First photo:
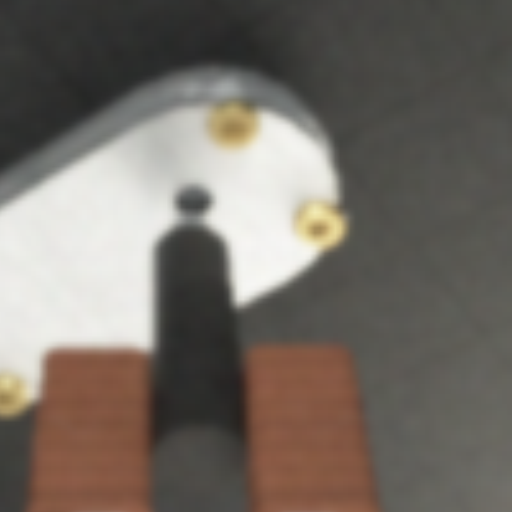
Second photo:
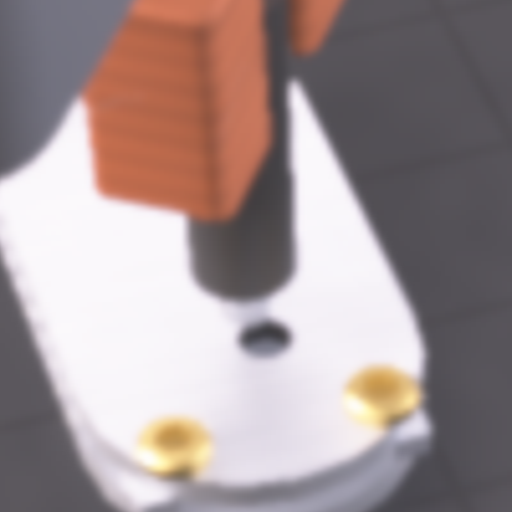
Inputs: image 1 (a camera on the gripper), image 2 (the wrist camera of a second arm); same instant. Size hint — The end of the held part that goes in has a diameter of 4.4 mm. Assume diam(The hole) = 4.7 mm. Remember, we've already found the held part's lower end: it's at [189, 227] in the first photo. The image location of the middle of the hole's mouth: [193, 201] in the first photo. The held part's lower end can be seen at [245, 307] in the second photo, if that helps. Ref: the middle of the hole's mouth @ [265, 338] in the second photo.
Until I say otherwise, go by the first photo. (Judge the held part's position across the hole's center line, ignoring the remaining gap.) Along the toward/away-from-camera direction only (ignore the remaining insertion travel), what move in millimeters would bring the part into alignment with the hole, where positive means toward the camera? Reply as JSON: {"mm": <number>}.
{"mm": 2}
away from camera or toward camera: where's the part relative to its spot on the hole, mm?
away from camera, 2 mm
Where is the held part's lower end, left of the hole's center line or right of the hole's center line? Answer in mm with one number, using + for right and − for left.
-1
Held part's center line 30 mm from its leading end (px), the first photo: [199, 434]
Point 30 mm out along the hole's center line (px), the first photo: [202, 401]
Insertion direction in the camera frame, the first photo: [0.00, -0.56, 0.83]
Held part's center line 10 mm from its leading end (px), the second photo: [240, 215]
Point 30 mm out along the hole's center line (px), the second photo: [251, 47]
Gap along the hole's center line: 2 mm
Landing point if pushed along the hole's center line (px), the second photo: [246, 329]
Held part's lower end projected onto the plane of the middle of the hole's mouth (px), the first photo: [188, 213]
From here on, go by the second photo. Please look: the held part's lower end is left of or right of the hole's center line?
Left
